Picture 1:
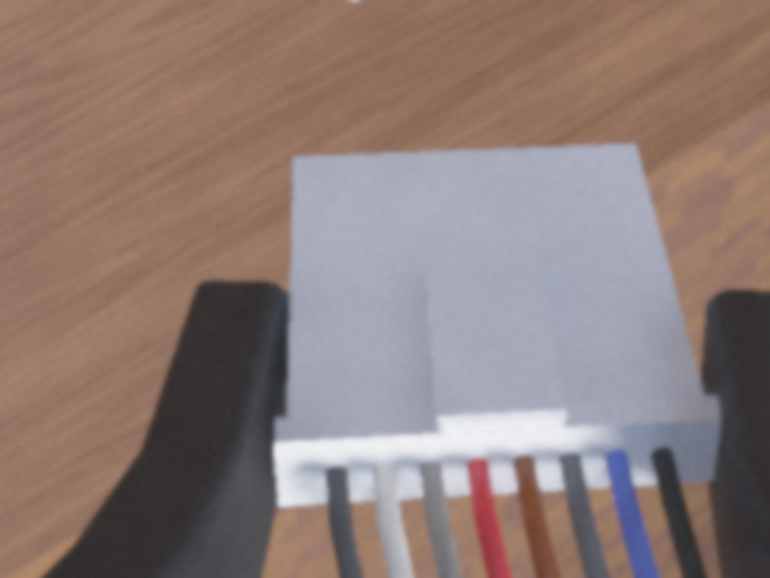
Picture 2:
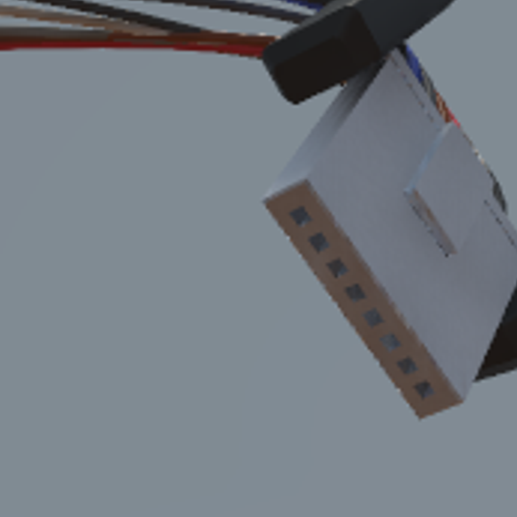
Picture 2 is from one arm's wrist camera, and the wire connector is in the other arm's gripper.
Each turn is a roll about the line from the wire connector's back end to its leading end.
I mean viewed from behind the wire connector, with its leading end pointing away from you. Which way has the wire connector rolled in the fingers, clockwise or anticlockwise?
clockwise
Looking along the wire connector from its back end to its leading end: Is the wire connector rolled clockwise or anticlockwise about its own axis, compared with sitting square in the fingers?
clockwise
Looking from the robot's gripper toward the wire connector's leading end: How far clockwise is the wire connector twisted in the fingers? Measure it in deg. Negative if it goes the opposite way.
2
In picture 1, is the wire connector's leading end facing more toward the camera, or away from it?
away
